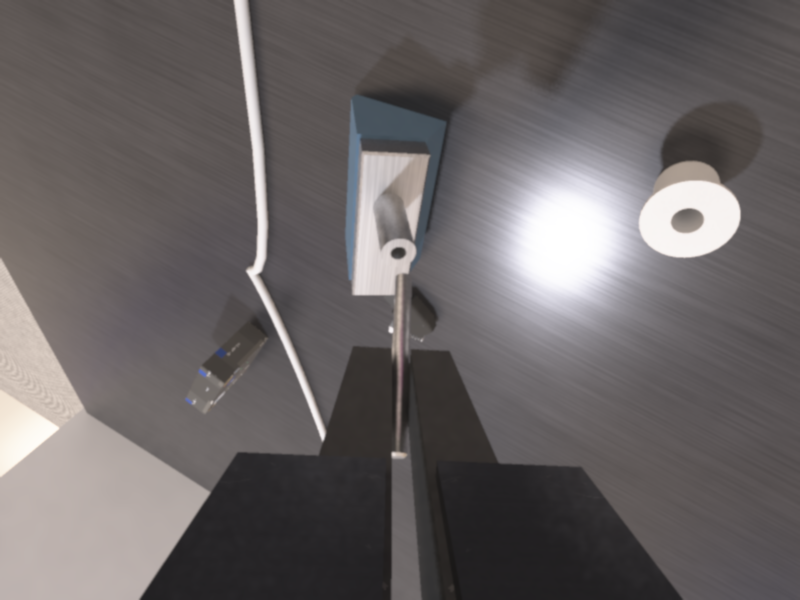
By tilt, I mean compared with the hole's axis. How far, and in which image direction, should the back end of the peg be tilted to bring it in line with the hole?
11.8° to the right
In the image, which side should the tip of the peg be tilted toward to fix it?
Left
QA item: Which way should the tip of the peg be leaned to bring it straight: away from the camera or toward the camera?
The tip should be leaned 14.3° away from the camera.
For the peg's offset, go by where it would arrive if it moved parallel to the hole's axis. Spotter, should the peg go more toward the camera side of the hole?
Yes
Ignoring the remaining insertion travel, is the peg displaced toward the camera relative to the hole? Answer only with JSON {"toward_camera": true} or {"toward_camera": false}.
{"toward_camera": false}
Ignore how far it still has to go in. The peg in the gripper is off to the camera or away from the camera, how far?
Away from the camera, 0.9 mm.
